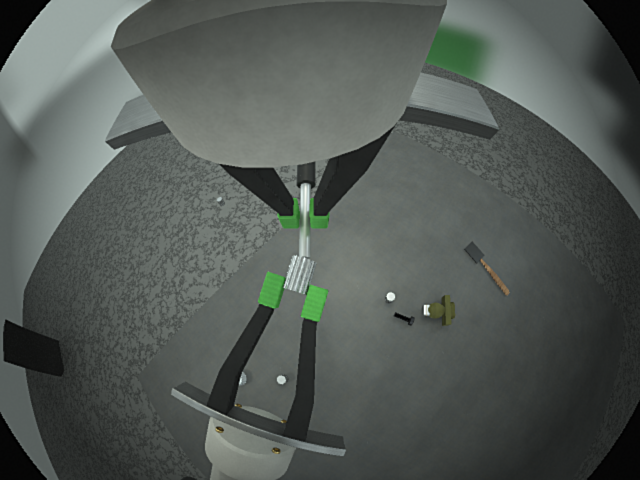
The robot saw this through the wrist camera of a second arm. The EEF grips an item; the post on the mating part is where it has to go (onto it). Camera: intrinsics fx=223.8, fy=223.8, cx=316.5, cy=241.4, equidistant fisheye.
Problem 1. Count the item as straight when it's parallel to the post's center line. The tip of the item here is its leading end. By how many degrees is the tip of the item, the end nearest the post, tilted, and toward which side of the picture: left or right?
16° to the right
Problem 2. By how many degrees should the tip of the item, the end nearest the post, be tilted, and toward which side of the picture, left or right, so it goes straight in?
16° to the left
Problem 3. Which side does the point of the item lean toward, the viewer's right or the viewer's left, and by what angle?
The viewer's right, 16°
